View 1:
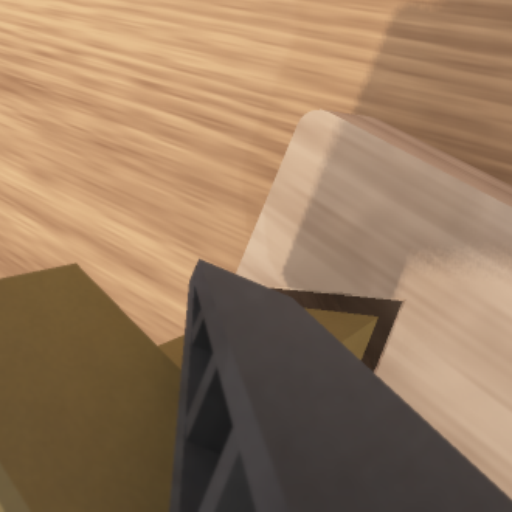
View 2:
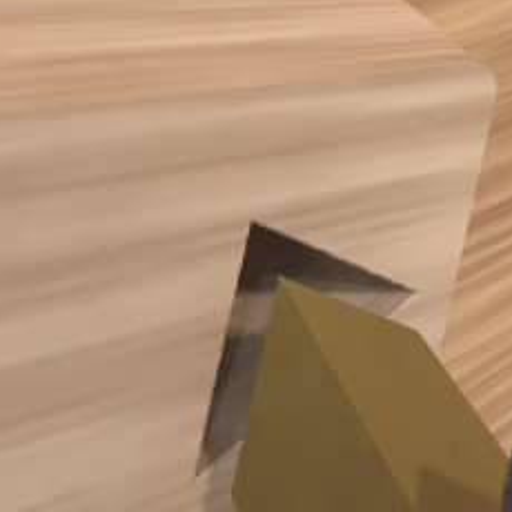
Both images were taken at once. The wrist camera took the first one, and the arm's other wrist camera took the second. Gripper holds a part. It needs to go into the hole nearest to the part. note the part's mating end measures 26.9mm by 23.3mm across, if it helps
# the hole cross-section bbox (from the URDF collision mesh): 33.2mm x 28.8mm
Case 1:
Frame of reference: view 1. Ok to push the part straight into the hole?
Yes. It's lined up and straight, so guide it straight in.
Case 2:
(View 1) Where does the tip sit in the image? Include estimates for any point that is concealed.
[319, 352]
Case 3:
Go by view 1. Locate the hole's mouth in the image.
[330, 344]
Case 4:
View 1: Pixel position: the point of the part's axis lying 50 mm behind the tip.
[181, 445]
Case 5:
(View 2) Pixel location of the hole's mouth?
[295, 332]
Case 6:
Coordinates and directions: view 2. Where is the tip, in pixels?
[314, 365]
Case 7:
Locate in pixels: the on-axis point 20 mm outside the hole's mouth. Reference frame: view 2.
[363, 454]
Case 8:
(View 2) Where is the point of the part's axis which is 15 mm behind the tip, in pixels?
[367, 462]
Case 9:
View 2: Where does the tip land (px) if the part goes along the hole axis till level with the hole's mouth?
[295, 331]
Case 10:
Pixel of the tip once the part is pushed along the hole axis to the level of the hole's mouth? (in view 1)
[330, 344]
